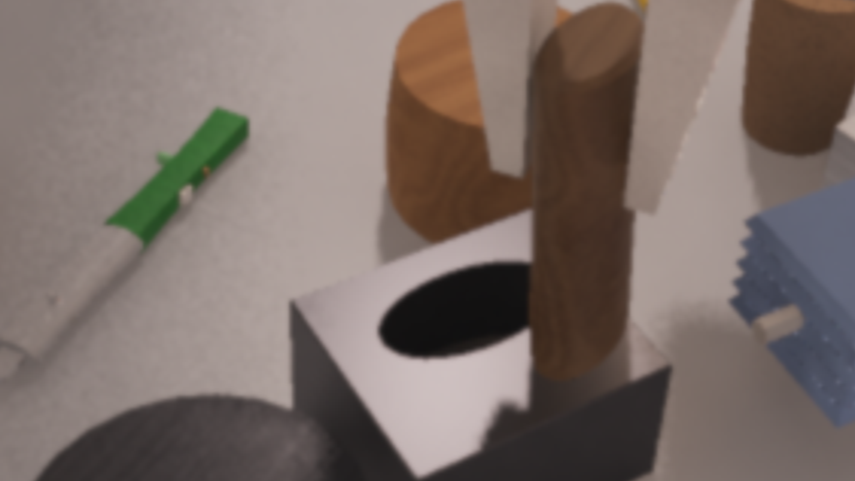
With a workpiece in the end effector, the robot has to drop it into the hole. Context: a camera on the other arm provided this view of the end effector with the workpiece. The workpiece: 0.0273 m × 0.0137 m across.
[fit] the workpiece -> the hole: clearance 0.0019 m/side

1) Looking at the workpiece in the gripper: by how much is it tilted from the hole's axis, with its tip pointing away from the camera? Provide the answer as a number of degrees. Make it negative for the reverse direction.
-9.2

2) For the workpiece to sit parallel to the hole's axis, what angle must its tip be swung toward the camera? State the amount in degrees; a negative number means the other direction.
-9.2

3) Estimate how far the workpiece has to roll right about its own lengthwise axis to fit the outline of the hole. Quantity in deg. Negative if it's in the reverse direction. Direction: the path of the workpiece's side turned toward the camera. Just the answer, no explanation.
-38.5

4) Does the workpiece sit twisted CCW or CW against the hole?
It sits twisted 38.5° CCW.

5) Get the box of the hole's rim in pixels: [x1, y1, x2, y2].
[378, 260, 558, 360]

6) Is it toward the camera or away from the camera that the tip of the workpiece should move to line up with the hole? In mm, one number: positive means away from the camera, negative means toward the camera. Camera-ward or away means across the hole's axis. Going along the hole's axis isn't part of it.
5.2

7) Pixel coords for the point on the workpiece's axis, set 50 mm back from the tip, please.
[591, 43]

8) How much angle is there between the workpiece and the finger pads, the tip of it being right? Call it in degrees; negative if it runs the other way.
6.0

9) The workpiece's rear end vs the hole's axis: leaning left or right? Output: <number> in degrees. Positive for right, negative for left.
-3.6

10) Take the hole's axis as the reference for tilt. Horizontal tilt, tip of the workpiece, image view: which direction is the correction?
Left

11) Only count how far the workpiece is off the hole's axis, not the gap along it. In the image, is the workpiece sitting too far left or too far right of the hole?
Right

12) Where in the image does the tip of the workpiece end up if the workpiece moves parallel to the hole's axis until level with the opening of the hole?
[578, 342]

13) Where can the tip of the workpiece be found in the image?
[580, 331]

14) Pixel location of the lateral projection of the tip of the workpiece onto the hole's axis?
[471, 297]

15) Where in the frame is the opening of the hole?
[470, 308]

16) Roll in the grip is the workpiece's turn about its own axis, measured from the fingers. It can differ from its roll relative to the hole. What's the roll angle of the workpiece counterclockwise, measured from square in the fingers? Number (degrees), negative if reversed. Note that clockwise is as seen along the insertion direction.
-0.4

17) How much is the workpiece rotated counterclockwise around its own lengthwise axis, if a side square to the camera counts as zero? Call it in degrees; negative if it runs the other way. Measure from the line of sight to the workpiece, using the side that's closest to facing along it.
-16.3
